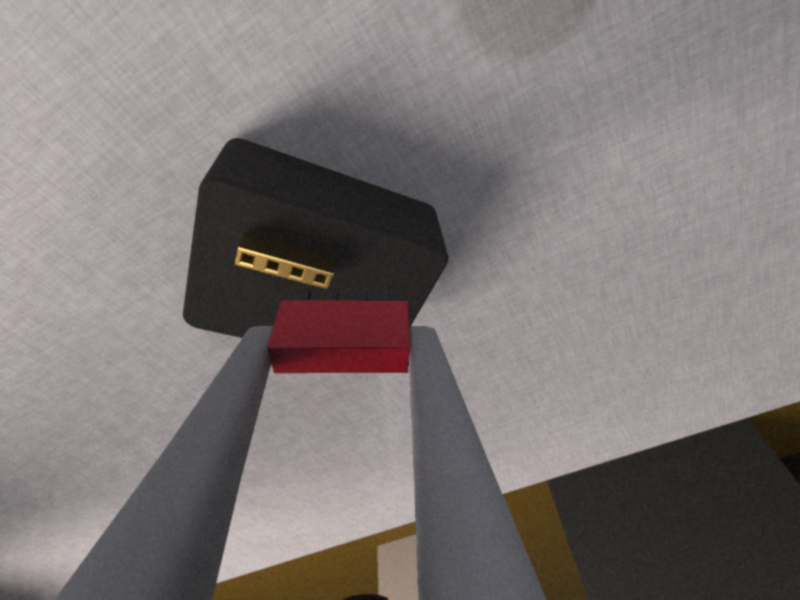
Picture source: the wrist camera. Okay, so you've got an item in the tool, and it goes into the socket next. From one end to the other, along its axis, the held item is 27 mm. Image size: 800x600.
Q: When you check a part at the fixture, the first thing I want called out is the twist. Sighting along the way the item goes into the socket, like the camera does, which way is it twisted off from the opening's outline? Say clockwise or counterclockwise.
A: counterclockwise
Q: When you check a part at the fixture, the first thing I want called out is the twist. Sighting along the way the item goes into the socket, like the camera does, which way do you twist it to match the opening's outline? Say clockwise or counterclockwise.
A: clockwise
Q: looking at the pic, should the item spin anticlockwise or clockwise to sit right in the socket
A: clockwise
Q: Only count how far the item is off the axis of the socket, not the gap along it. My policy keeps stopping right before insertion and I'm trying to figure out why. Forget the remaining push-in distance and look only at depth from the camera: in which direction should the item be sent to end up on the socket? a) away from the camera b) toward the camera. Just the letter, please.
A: a
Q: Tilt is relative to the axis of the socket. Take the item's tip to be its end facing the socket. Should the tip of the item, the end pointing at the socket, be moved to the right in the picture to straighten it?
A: No
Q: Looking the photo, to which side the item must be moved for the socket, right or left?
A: Left
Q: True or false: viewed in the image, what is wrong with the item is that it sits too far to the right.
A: True
